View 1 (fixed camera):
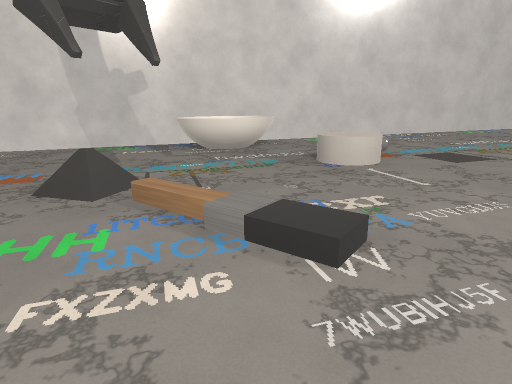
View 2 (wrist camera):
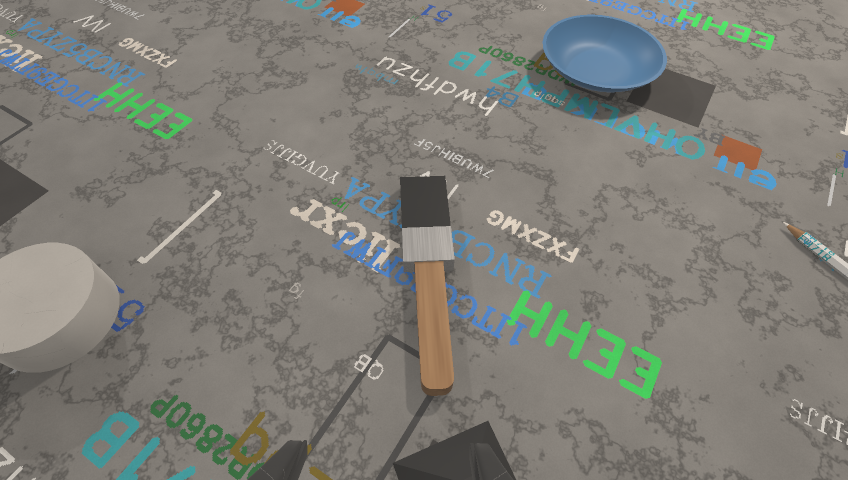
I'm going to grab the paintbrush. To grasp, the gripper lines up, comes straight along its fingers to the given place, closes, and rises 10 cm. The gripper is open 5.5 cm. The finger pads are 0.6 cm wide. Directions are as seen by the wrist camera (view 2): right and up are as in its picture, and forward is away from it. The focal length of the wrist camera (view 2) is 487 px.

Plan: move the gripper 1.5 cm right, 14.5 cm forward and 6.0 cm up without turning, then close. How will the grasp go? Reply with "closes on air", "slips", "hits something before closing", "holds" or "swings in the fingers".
holds

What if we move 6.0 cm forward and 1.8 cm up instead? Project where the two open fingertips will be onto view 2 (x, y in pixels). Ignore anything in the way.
(338, 353) and (457, 355)

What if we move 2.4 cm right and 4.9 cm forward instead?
(388, 400) and (513, 402)
